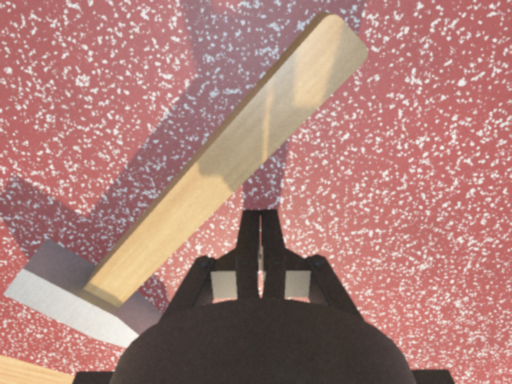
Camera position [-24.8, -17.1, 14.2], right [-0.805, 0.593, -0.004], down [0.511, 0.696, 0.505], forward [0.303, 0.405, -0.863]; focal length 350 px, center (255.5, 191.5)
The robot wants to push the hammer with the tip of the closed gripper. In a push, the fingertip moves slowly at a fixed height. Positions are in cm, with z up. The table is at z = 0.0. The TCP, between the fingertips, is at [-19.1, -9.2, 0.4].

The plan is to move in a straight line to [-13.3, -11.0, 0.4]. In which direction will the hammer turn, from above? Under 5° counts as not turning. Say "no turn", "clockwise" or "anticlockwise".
anticlockwise

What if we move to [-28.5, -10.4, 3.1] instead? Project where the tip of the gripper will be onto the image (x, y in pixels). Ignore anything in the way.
[475, 103]

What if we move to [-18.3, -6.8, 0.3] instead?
[274, 258]
